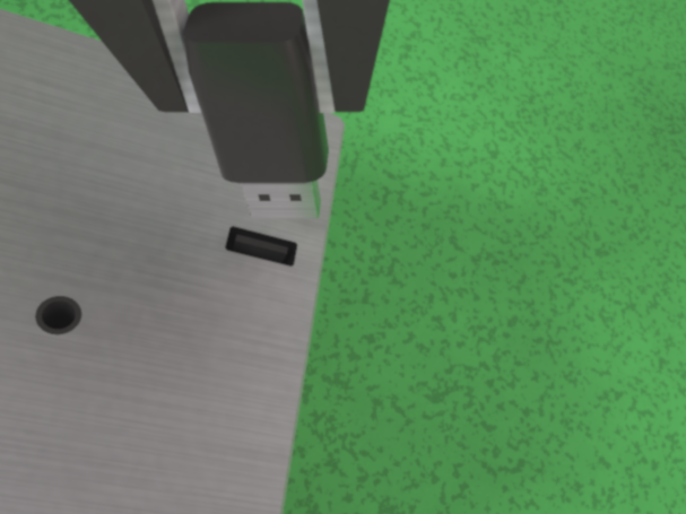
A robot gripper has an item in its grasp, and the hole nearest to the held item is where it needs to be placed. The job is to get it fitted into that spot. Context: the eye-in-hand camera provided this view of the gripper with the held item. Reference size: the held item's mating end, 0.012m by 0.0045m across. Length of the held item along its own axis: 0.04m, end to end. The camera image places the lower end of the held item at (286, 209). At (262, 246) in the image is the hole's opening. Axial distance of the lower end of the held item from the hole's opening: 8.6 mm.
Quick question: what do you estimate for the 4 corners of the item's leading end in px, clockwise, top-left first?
(254, 200), (321, 200), (319, 219), (250, 219)

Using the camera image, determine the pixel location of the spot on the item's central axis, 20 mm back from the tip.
(267, 126)

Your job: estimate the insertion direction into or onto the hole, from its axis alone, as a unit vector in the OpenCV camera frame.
[-0.39, 0.48, 0.78]

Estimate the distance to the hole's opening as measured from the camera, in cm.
14.0 cm

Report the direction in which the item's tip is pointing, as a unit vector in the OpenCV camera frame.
[0.00, 0.64, 0.77]

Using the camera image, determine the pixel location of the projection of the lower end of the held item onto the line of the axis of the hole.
(272, 223)

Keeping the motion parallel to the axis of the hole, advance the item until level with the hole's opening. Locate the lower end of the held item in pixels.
(275, 232)

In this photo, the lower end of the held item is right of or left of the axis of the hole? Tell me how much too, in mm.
1.1 mm right

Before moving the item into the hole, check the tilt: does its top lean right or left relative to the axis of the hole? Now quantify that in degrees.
24.3° left

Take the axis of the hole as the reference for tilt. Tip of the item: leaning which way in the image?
Right

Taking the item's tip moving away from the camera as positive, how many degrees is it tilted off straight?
-2.2°

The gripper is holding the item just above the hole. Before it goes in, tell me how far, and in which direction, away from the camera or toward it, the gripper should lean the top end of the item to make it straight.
2.2 degrees, toward the camera

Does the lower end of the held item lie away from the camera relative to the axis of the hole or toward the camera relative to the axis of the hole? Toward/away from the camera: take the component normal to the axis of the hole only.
Away

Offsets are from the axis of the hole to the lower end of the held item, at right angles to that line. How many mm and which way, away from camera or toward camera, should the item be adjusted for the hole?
3.9 mm toward the camera.

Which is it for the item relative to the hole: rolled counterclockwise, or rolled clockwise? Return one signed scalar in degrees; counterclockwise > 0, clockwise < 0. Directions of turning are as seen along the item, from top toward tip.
2.0

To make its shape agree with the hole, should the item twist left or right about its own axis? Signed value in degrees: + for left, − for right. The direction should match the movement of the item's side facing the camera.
2.0
